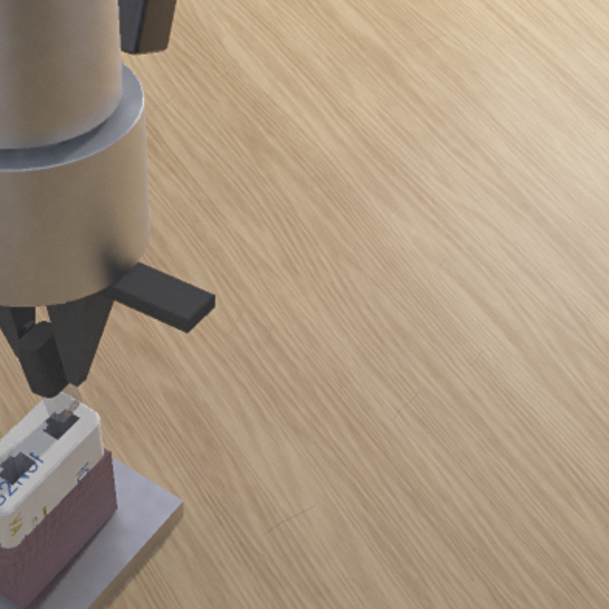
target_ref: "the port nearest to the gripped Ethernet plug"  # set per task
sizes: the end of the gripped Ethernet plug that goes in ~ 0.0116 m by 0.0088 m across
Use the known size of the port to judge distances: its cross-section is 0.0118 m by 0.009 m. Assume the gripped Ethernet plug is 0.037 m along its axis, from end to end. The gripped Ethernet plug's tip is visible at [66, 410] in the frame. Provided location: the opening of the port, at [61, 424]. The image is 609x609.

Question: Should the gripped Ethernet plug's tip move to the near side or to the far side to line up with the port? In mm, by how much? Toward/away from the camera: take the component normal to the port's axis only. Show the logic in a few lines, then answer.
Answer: Tip at [66, 410], port at [61, 424]
Gap along the axis ≈ 3.9 mm
Pushed straight in, it lands at [67, 416]
Its miss has a component of 6.3 px to the far side
Scale that way ≈ 2.16 px/mm
Offset = 6.3 / 2.16 = 2.9 mm
Final answer: 2.9 mm to the near side

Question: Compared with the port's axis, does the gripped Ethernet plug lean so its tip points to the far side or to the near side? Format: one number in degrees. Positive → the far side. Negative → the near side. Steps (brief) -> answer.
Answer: Tip at [66, 410]
30 mm back along its center line: [43, 350]
If it were straight, that would be at [58, 359]
The difference has a component of 12.6 px to the far side
At about 2.18 px/mm, that's 12.6 / 2.18 = 5.8 mm
Its back end leans asin(5.8 / 30) = 11° that way, so its tip points to the near side
Final answer: -11

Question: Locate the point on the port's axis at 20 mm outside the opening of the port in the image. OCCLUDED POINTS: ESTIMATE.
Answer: [56, 391]

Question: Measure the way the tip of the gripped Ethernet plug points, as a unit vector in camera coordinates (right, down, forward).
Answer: [0.17, 0.76, 0.63]

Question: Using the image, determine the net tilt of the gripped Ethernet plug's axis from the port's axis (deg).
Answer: 14
